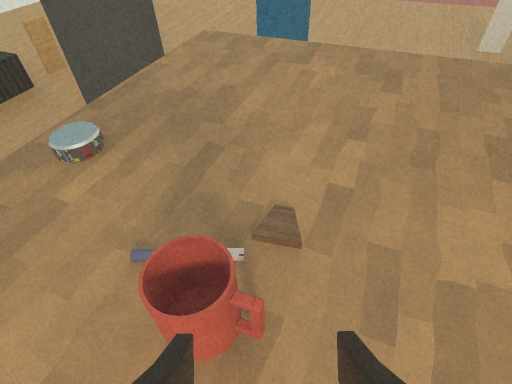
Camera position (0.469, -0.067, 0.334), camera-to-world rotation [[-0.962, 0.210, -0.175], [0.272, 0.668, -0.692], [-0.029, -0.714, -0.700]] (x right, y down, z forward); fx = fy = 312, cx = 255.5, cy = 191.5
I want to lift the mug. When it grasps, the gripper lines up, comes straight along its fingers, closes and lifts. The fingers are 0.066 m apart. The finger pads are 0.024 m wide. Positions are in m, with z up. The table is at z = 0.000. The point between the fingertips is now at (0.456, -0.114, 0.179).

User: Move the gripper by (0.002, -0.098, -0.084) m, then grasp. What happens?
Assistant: It's held firmly, and lifts cleanly.

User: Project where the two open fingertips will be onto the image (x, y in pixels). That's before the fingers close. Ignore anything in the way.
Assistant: (192, 275) and (268, 274)
